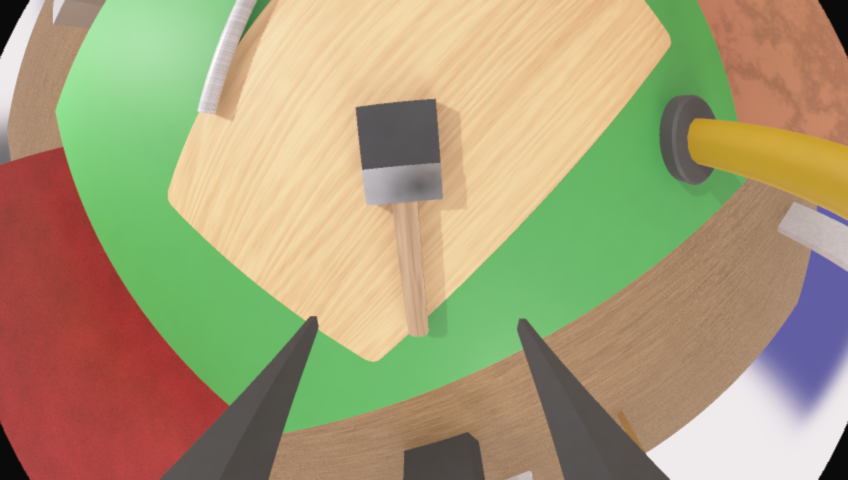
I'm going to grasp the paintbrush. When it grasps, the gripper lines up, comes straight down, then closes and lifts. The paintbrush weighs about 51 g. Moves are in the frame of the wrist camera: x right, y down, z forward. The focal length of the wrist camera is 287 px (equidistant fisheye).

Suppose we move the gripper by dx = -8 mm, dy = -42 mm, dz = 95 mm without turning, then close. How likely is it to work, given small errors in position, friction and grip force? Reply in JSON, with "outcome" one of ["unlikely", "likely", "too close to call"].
{"outcome": "too close to call"}

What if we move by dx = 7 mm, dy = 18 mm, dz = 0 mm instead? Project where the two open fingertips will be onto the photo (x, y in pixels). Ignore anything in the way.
(334, 359) and (528, 359)

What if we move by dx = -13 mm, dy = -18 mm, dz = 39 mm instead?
(319, 271) and (475, 274)

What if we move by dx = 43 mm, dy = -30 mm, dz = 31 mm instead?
(415, 251) and (571, 252)

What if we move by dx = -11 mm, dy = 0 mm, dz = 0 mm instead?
(296, 319) and (494, 324)

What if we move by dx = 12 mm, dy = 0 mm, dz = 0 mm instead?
(344, 322) and (542, 321)

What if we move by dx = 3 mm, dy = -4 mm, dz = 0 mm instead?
(322, 313) and (523, 315)

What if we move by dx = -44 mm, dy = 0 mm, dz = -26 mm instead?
(205, 326) and (418, 349)

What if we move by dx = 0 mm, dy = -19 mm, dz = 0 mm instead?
(315, 279) and (519, 281)
